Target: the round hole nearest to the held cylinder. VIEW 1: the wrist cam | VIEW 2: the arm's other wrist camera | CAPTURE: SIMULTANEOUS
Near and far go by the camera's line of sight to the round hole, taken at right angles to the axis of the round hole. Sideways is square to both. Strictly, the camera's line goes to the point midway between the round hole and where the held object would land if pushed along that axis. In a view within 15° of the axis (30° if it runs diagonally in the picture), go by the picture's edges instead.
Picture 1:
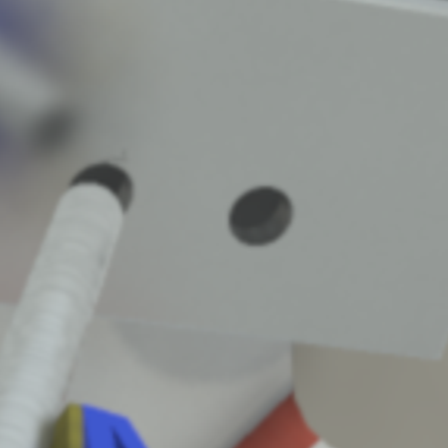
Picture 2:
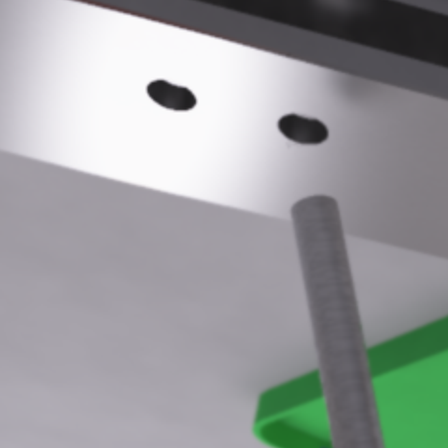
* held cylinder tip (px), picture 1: x=89, y=214
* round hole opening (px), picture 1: x=100, y=194
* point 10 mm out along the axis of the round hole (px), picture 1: x=124, y=247
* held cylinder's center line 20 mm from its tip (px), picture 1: x=48, y=329
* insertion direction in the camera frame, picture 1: [-0.14, -0.50, 0.86]
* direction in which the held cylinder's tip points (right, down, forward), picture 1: [0.20, -0.47, 0.86]
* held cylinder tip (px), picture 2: x=314, y=208
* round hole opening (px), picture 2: x=302, y=129
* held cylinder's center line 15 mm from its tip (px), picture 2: x=337, y=329
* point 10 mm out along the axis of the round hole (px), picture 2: x=286, y=206
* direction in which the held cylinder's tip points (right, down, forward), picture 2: [-0.18, -0.93, 0.32]
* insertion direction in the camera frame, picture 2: [0.15, -0.93, 0.34]
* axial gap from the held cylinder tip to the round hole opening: 8.4 mm
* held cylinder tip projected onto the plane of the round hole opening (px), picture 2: x=327, y=144
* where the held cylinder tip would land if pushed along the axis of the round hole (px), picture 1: x=71, y=170
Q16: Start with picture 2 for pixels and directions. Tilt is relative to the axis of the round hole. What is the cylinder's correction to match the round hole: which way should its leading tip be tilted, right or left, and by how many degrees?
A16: Right, 19 degrees
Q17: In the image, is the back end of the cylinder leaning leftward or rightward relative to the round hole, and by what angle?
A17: Rightward, 19°
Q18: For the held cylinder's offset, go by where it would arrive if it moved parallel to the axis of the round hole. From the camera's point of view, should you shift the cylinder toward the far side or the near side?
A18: The near side
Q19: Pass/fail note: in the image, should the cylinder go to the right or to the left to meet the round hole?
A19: To the left
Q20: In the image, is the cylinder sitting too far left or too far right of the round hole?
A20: Right
